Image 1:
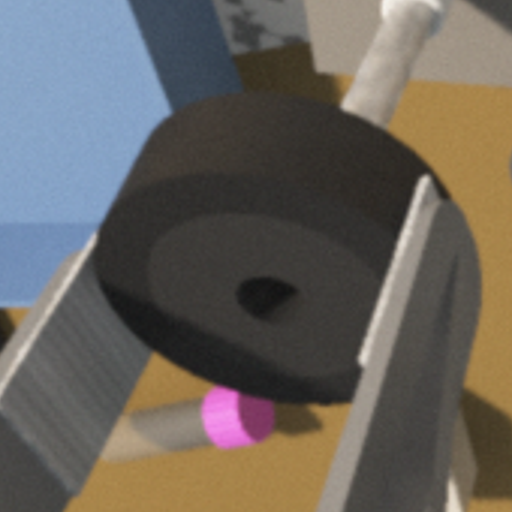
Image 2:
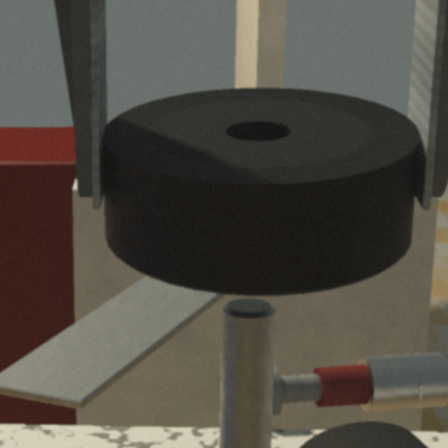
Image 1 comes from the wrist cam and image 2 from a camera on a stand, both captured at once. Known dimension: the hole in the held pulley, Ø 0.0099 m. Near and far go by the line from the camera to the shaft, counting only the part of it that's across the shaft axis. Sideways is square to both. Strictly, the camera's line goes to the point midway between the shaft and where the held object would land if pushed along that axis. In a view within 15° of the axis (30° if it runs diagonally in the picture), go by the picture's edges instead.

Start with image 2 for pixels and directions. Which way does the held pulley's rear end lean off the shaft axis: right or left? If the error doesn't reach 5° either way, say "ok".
ok
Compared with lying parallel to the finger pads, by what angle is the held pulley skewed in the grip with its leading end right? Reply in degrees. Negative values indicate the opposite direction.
+1
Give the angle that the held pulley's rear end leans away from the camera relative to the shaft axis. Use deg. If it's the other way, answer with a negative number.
-6
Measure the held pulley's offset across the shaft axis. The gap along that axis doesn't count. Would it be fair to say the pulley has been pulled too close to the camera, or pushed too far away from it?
pushed
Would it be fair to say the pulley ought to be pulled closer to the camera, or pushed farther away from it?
pulled
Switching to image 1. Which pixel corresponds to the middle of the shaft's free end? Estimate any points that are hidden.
[327, 195]
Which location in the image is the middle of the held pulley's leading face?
[303, 216]
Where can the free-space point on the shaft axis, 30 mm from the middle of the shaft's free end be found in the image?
[266, 324]
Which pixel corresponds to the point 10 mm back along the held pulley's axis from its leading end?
[285, 264]
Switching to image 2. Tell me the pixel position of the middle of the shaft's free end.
[249, 305]
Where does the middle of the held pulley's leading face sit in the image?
[255, 235]
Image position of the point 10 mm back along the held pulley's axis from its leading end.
[257, 175]
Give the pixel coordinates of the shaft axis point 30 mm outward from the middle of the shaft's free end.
[254, 115]
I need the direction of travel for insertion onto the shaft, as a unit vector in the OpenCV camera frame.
[0.03, 0.94, 0.33]
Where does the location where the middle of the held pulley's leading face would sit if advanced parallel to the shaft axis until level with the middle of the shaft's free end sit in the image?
[253, 297]
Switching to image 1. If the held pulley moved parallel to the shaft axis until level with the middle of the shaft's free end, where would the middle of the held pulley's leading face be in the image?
[323, 176]
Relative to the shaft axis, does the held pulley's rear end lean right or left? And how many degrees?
4° right
